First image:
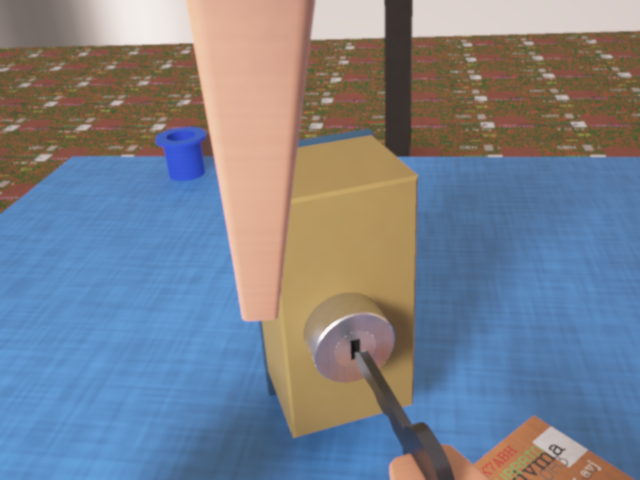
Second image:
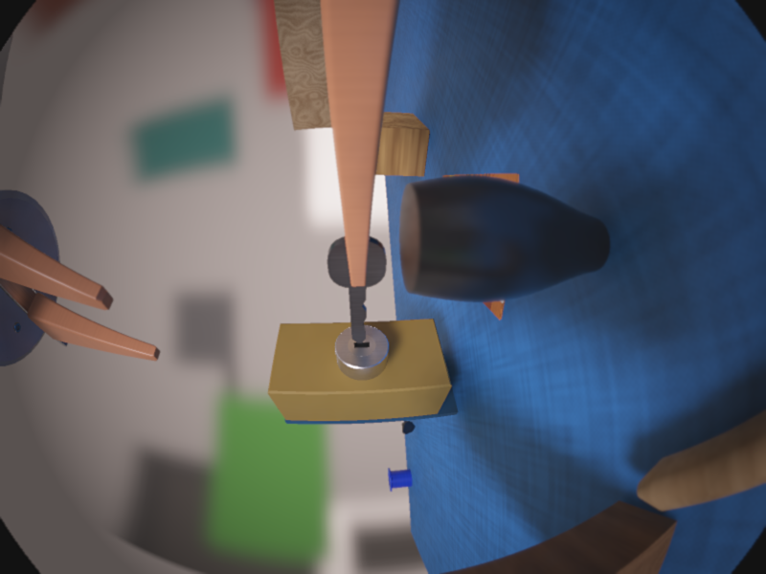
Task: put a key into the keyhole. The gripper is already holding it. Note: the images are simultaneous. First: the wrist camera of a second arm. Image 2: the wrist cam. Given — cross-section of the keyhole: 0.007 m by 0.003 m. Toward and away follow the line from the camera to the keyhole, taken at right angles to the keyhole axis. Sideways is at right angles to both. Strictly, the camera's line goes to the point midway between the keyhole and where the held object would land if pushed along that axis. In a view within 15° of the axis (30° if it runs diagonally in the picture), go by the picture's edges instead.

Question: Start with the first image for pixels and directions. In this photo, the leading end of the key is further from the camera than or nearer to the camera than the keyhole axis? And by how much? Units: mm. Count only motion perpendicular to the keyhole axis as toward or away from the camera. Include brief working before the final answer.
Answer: The first image: tip at [359, 354], keyhole at [355, 349]
The second image: tip at [359, 340], keyhole at [361, 345]
Let g be the gap along the axis, d the offset away from the first image's camera, and s the offset to the right in the first image
s ≈ 0.3 mm
In the first image it looks 1.8 mm out along the axis: 0.68 g + 0.73 d = 1.8
In the second image it looks -0.8 mm across the axis (right is positive): 0.93 d - 0.37 s = -0.8
Solving: g = 3.4 mm, d = -0.7 mm
Answer: 0.7 mm nearer
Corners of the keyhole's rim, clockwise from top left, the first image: [350, 340], [360, 338], [360, 357], [350, 360]
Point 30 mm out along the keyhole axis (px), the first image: [398, 422]
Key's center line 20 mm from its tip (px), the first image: [387, 402]
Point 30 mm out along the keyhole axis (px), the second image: [360, 298]
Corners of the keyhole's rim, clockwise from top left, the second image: [353, 342], [369, 342], [369, 347], [354, 348]
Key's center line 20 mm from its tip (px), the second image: [358, 310]
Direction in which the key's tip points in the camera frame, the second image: [-0.04, 0.74, 0.67]
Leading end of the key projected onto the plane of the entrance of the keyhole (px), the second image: [359, 345]
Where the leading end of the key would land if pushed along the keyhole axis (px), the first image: [355, 347]
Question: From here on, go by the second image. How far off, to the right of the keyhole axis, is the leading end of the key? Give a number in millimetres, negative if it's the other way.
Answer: -0.8
